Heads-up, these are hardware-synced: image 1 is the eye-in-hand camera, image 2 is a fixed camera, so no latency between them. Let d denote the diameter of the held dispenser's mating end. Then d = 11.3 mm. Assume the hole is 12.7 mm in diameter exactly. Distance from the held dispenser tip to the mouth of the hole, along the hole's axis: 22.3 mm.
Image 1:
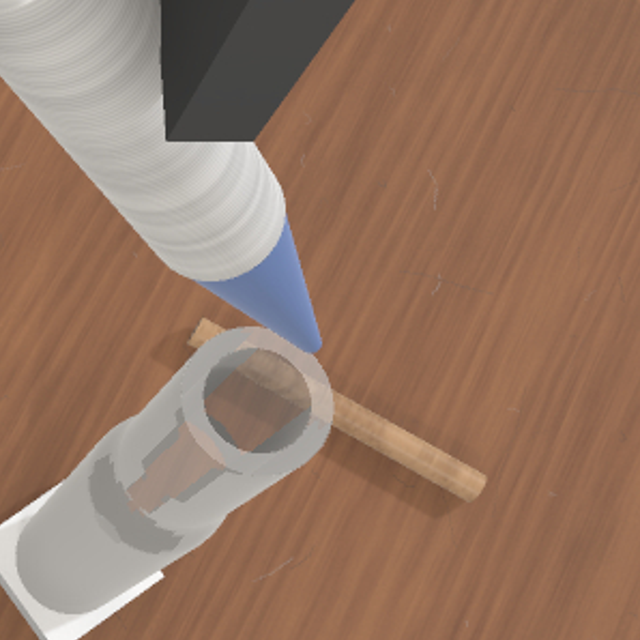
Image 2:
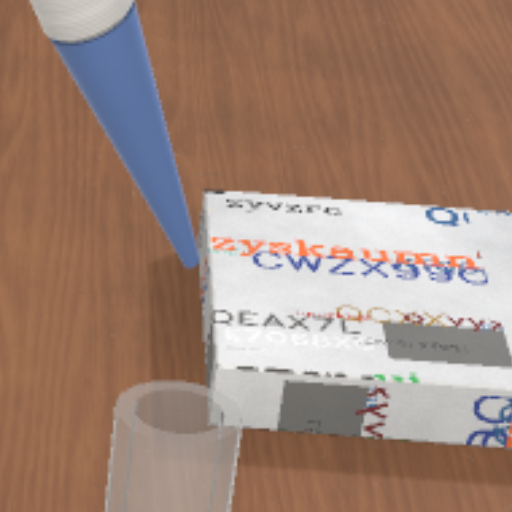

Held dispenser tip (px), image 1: (310, 343)
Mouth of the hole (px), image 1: (257, 400)
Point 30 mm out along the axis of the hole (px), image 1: (333, 335)
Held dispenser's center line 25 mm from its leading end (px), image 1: (256, 270)
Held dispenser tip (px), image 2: (192, 262)
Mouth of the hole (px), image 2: (179, 411)
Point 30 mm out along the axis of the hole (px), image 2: (203, 212)
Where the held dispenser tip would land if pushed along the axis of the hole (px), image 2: (174, 407)
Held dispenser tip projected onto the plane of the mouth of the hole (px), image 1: (256, 390)

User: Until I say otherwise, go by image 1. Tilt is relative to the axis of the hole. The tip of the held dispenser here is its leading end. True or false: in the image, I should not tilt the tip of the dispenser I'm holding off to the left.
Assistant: False

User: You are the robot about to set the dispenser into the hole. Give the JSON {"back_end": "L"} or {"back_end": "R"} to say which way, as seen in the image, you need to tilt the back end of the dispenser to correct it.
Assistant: {"back_end": "R"}

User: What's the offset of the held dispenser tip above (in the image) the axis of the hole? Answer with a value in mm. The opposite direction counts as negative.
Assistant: 1.2

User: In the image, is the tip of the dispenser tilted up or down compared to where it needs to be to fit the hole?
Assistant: down

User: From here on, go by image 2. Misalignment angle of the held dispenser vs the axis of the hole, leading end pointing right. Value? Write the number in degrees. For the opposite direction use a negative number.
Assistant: 24

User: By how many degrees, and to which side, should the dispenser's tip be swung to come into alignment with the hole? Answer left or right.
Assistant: 24 degrees, left

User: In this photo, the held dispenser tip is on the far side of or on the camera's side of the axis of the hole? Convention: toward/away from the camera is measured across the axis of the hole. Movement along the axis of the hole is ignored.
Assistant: Far side

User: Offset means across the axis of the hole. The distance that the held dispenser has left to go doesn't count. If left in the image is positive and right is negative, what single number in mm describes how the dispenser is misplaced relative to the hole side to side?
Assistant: +0.7 mm

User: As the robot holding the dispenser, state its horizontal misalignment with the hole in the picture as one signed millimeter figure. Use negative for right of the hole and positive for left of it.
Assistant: +0.7 mm
